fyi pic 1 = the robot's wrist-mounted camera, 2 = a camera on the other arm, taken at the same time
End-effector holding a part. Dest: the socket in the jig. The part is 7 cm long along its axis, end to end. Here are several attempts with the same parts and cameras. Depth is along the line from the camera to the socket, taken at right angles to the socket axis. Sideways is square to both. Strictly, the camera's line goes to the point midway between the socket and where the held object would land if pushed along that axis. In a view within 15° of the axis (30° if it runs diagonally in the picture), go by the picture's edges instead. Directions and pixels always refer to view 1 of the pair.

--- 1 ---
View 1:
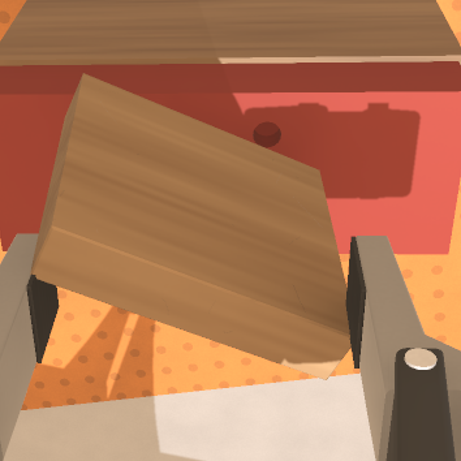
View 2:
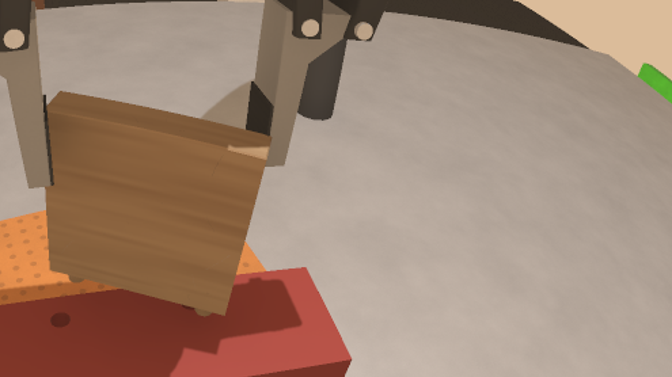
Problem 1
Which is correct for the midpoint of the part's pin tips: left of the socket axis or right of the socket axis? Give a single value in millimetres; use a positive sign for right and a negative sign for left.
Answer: 4.6
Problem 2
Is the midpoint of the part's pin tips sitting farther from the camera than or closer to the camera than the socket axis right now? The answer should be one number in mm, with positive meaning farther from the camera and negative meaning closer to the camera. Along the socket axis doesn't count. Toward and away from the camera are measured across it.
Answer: -4.1
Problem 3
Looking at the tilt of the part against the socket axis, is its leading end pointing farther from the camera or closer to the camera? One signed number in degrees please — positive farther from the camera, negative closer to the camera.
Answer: -2
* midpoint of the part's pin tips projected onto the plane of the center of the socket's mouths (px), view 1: [195, 122]
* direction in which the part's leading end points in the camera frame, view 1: [0.01, -0.60, 0.80]

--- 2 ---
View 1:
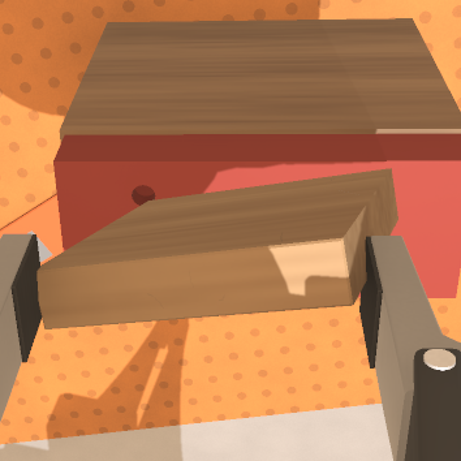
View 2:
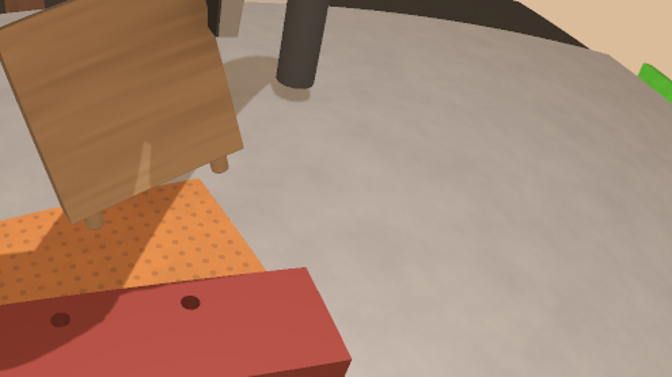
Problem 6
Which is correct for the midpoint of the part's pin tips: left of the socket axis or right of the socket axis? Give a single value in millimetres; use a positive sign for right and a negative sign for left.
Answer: 14.3
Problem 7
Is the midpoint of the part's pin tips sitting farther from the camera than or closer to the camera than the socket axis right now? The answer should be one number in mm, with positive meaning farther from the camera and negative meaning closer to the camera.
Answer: -15.9
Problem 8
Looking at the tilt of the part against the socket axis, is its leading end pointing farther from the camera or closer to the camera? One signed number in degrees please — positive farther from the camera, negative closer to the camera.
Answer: 14
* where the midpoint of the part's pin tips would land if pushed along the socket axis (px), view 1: [272, 145]
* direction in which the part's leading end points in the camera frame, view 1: [0.35, -0.30, 0.89]

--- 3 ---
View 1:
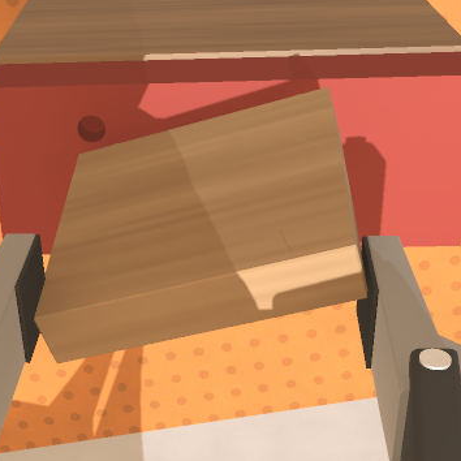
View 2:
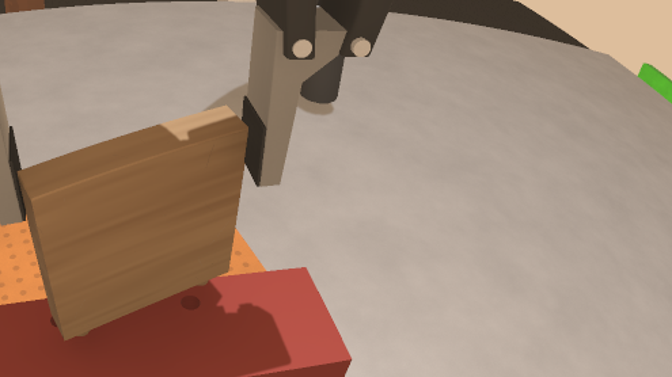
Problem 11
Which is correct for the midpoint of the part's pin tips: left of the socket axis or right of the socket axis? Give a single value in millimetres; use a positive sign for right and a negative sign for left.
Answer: 5.7
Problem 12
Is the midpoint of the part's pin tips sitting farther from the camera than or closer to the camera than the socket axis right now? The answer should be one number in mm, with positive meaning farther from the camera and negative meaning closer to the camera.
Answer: 0.0
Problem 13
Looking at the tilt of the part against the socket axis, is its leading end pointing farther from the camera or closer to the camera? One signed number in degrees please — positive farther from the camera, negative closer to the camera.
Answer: -7
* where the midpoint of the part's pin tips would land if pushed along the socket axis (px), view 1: [207, 125]
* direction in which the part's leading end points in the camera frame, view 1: [0.06, -0.60, 0.80]

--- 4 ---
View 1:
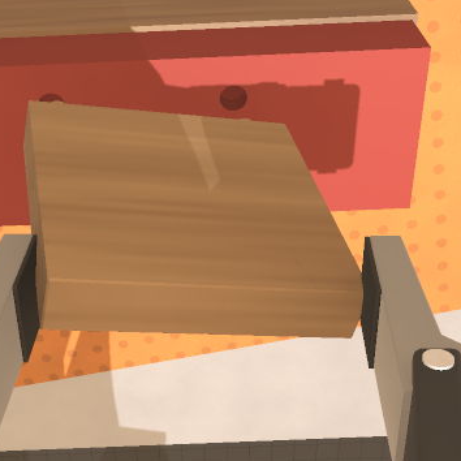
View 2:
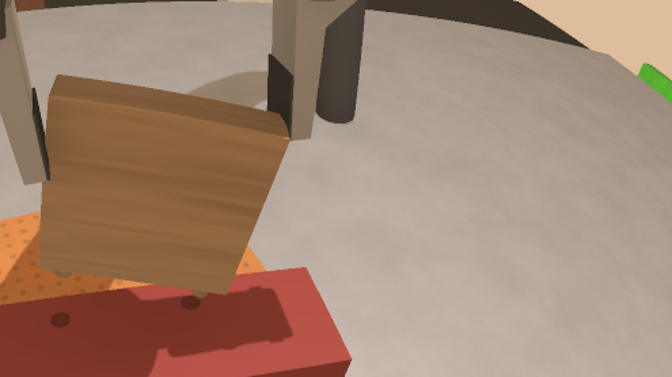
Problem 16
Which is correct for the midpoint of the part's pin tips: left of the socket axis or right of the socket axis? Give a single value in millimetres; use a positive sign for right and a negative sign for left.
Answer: 2.2
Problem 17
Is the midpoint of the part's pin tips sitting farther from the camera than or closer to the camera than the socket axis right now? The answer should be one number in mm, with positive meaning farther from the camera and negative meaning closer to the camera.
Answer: -1.2
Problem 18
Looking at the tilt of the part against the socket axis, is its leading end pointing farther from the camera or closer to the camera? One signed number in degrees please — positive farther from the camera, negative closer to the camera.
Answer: -5
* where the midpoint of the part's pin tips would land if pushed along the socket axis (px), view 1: [151, 97]
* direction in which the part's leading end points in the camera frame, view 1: [-0.17, -0.64, 0.75]

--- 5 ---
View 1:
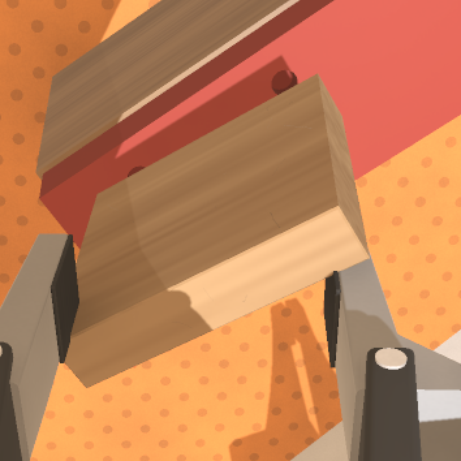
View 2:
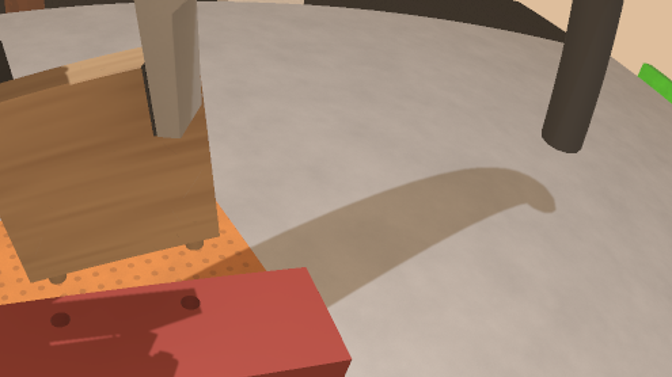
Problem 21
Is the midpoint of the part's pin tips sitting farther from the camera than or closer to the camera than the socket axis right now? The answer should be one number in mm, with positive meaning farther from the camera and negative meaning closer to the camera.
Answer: -3.3
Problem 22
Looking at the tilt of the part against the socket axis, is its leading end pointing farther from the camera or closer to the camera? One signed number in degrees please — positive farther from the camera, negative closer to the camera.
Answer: -3
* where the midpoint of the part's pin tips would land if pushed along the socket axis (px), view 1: [207, 120]
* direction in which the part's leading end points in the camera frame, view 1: [0.08, -0.55, 0.83]
